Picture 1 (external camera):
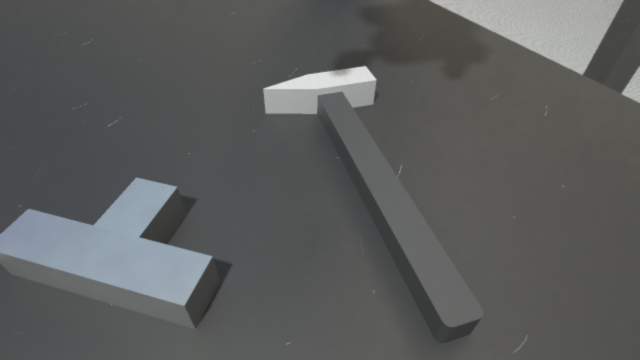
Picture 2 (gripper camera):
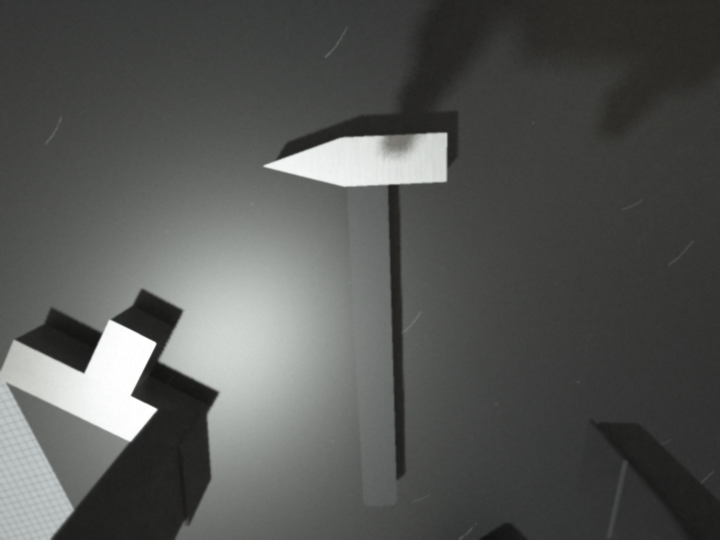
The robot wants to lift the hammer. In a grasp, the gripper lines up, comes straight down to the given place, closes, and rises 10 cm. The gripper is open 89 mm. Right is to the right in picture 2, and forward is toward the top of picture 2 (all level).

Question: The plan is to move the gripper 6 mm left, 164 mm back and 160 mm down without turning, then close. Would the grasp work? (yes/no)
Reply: no
